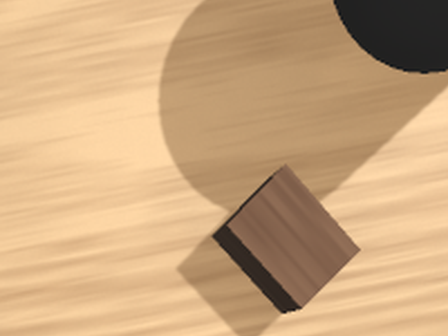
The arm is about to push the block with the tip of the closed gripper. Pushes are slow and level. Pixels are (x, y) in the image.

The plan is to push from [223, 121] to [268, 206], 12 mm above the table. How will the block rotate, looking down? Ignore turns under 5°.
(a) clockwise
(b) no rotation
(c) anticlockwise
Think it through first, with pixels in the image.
In the image, it goes mostly down.
The center of mass is at [283, 243].
The push's line passes through the center of mass.
Pushing down, through the center of mass, slides it with almost no turn.
Answer: b
